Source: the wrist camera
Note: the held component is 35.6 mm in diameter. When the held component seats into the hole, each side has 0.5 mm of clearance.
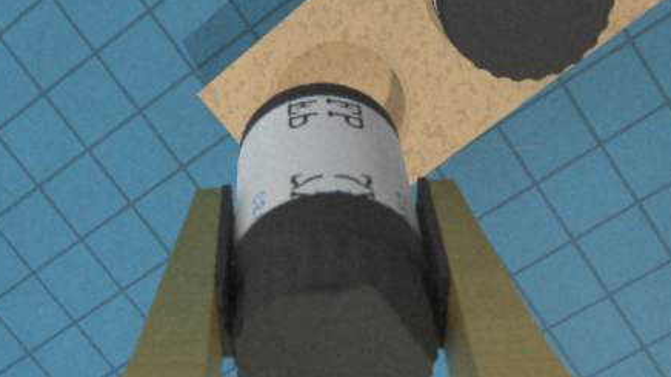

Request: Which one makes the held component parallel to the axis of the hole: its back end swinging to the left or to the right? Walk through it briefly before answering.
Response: Leading end at [319, 149]
50 mm back along its center line: [331, 300]
If it were straight, that would be at [291, 222]
The difference has a component of 38.2 px to the right
At about 5.74 px/mm, that's 38.2 / 5.74 = 6.7 mm
Its back end leans asin(6.7 / 50) = 8° that way, so its leading end points to the left
Answer: Left

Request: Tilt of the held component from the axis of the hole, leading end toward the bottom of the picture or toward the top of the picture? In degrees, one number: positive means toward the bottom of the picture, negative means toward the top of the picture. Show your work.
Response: Leading end at [319, 149]
50 mm back along its center line: [331, 300]
If it were straight, that would be at [291, 222]
The difference has a component of 82.7 px toward the bottom of the picture
At about 5.36 px/mm, that's 82.7 / 5.36 = 15.4 mm
Its back end leans asin(15.4 / 50) = 18° that way, so its leading end points toward the top of the picture
Answer: -18

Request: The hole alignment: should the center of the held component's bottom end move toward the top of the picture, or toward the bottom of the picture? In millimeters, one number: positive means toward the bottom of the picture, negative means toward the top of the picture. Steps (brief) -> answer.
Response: Leading end at [319, 149], hole at [338, 109]
Gap along the axis ≈ 50.0 mm
Pushed straight in, it lands at [336, 105]
Its miss has a component of 4.0 px toward the top of the picture
Scale that way ≈ 3.58 px/mm
Offset = 4.0 / 3.58 = 1.1 mm
Answer: 1.1

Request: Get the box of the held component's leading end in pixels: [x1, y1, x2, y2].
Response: [248, 87, 389, 206]

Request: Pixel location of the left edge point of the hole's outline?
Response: [273, 107]

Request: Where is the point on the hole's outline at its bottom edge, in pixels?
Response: [337, 173]

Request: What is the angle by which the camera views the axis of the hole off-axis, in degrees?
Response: 12°
